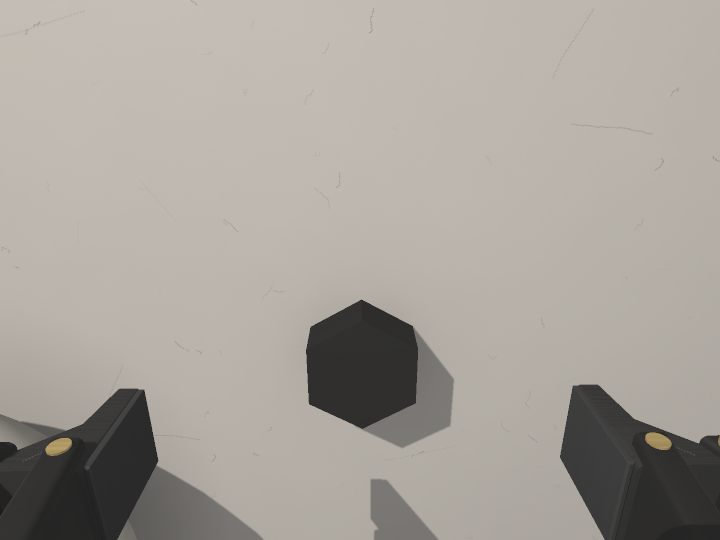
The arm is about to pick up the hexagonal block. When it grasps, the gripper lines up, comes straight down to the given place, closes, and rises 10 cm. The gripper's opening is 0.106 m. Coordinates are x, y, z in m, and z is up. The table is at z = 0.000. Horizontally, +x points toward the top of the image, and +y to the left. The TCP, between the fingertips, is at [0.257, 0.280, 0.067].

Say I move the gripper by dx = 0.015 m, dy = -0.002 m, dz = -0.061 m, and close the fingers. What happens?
A finger catches its edge, and pushes it aside.
